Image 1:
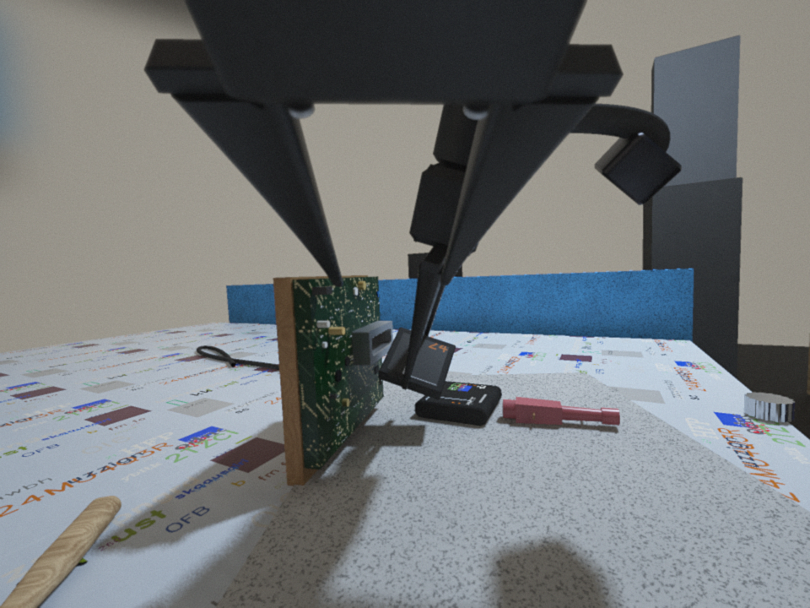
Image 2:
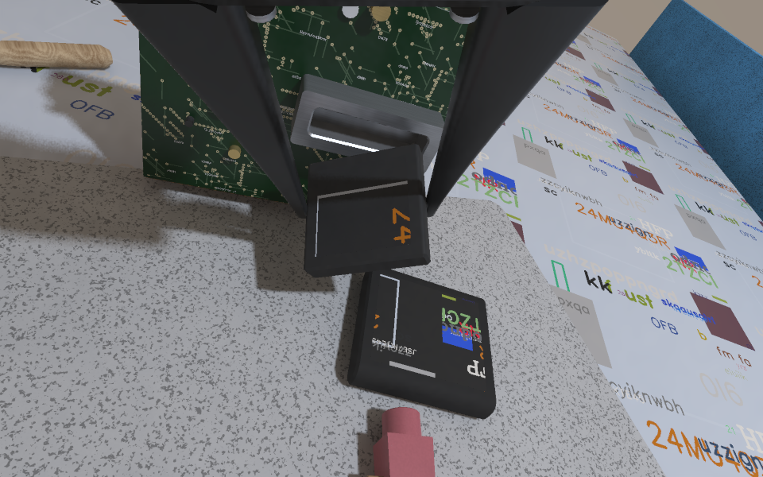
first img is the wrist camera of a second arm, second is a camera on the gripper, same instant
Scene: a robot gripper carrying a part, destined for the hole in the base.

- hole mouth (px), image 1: (382, 341)
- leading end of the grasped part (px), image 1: (389, 351)
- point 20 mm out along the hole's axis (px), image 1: (407, 341)
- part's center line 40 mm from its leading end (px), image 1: (438, 368)
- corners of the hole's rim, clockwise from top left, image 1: (372, 338), (390, 328), (391, 342), (372, 355)
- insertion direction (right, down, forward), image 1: [-0.97, 0.02, 0.24]
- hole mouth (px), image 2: (370, 136)
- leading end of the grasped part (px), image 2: (365, 159)
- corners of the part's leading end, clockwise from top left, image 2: (310, 163), (416, 143), (420, 155), (318, 173)
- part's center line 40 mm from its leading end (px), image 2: (366, 249)
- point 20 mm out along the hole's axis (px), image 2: (375, 167)
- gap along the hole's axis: 5.0 mm
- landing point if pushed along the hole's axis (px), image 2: (364, 152)
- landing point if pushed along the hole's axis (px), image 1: (383, 351)
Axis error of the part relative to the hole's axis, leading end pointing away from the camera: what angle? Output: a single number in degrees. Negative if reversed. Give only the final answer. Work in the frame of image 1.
-6
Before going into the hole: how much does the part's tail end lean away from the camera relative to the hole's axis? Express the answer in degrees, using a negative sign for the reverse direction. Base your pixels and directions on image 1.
6
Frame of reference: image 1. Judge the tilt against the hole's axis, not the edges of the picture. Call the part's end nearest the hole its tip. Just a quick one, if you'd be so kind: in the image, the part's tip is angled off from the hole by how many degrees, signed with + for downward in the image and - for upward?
-18°
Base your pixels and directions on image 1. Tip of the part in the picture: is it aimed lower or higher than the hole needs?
higher
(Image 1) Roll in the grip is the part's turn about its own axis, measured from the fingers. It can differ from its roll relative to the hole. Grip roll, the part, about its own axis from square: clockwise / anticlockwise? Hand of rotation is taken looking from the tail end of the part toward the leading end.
anticlockwise
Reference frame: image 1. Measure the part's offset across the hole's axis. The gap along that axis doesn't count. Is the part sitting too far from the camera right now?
Yes
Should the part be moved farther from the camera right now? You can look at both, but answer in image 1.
No
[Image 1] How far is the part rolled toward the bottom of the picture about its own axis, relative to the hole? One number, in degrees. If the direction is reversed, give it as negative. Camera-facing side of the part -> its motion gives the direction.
38
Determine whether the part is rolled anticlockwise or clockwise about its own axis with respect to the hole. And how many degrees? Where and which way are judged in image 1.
anticlockwise, 38°
